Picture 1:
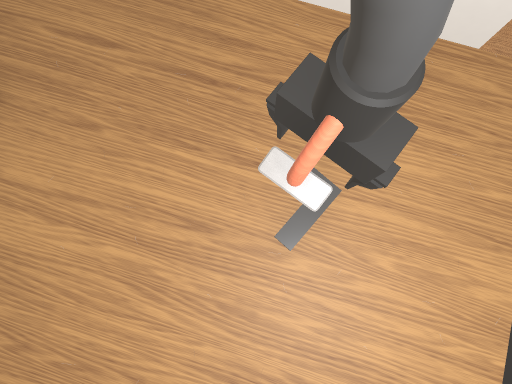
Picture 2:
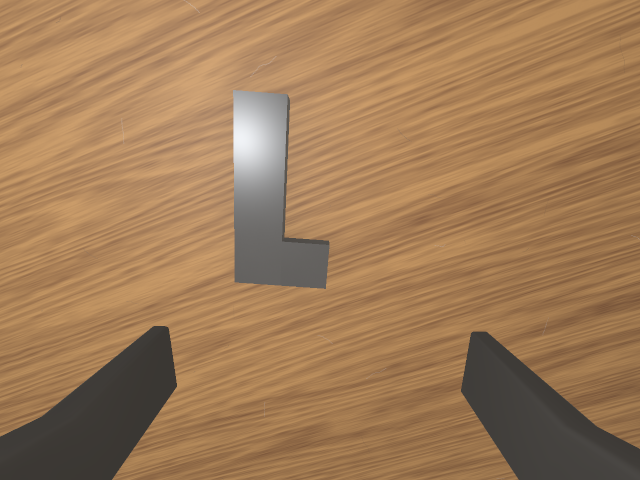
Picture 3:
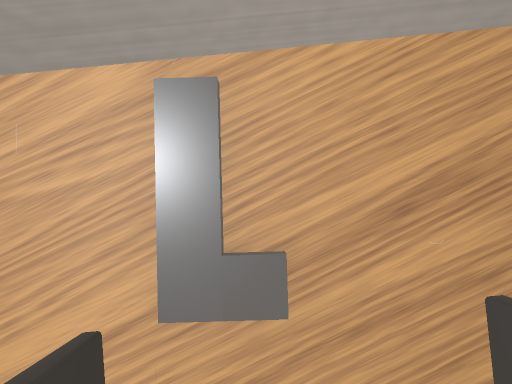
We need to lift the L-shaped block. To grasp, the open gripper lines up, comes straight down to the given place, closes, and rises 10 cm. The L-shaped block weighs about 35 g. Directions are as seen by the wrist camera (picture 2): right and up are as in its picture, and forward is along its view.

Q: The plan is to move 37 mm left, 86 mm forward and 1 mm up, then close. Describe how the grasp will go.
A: It slips out as the fingers close.
